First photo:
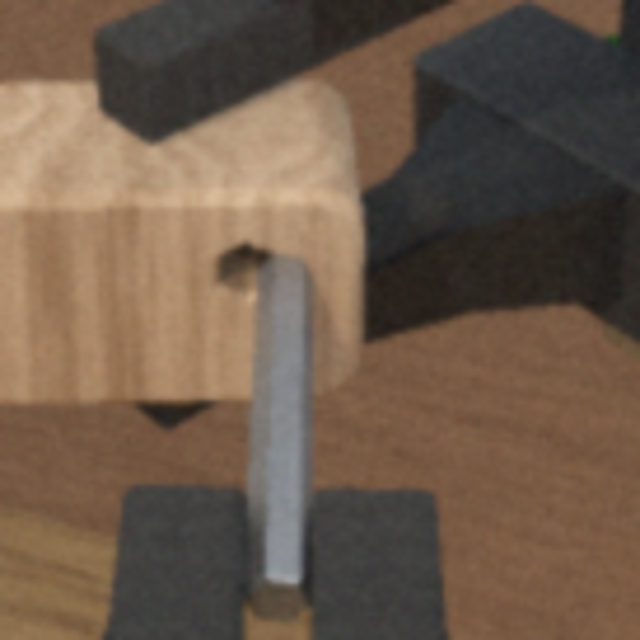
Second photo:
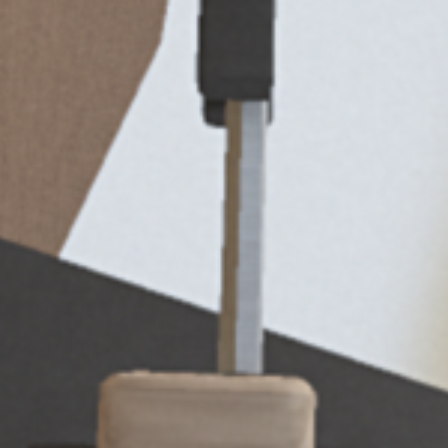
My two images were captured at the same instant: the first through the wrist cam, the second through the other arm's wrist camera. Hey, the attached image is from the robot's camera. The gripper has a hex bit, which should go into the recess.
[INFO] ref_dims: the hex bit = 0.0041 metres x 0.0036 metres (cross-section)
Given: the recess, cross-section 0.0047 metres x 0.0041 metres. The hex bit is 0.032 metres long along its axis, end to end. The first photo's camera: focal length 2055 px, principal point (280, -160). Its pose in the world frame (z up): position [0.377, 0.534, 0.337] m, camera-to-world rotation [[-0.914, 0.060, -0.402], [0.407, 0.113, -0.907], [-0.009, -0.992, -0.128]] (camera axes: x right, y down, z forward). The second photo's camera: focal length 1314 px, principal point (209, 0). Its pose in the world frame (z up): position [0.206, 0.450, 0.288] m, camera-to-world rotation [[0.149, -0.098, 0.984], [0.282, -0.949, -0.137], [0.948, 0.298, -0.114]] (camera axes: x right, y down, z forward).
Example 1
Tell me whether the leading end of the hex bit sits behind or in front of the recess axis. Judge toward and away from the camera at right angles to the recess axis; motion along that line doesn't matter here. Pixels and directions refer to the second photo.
In front
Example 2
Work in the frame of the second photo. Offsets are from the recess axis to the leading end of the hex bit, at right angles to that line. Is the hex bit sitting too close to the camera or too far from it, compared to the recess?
Too close
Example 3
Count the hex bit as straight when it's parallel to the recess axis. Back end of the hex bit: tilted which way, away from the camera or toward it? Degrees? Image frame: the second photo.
Away from the camera, 3.0°
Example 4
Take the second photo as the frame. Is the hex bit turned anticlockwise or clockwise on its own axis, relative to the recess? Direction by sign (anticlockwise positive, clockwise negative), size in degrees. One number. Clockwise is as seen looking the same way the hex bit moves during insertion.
19.9
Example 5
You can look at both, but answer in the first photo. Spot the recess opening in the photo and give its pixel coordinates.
(247, 272)
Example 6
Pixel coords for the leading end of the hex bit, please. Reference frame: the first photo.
(284, 273)
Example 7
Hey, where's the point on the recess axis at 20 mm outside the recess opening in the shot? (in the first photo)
(254, 461)
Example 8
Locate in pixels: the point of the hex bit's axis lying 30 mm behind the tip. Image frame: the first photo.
(278, 579)
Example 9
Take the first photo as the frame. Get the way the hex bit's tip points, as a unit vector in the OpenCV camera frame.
[0.01, -0.41, 0.91]
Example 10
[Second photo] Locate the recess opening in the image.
(240, 378)
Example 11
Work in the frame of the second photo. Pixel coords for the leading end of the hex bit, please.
(239, 376)
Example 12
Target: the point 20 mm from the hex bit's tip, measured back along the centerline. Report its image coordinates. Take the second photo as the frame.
(245, 154)
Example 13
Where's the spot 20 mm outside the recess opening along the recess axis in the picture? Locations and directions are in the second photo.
(245, 159)
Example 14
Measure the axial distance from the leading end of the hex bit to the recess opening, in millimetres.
0.2 mm
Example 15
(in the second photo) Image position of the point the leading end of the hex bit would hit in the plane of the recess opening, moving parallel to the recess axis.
(239, 378)
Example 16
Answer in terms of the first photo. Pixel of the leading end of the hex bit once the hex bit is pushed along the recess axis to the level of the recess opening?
(284, 271)
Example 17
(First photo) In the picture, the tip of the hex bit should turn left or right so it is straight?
left
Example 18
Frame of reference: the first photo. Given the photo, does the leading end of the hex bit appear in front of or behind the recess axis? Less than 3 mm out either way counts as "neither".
neither
